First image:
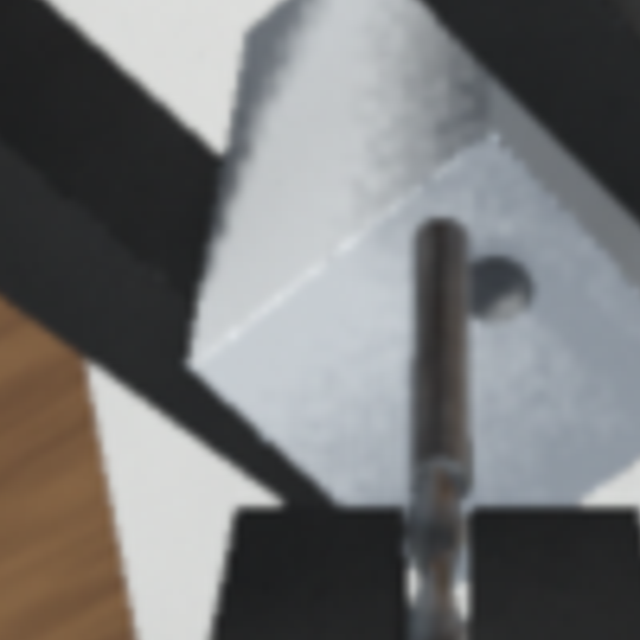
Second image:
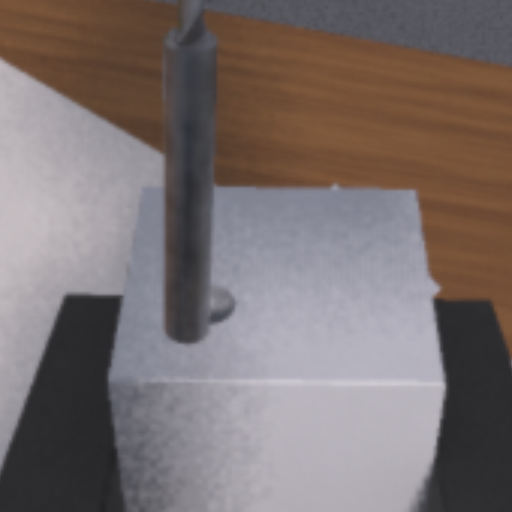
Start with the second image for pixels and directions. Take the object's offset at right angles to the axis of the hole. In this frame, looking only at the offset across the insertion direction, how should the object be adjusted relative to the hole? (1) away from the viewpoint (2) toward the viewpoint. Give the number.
1
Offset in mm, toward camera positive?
6.4 mm
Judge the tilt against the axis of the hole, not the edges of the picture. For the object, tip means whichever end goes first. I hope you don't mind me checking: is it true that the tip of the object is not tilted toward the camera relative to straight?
No
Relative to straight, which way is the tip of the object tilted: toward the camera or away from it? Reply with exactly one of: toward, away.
toward
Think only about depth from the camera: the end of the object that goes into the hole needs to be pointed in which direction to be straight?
Away from the camera
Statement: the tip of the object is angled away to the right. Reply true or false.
false
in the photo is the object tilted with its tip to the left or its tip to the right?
left
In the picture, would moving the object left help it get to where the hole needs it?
No
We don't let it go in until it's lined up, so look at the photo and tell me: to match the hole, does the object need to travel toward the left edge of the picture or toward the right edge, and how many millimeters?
Toward the right edge, 1.6 mm
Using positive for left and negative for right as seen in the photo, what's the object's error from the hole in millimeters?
+1.6 mm
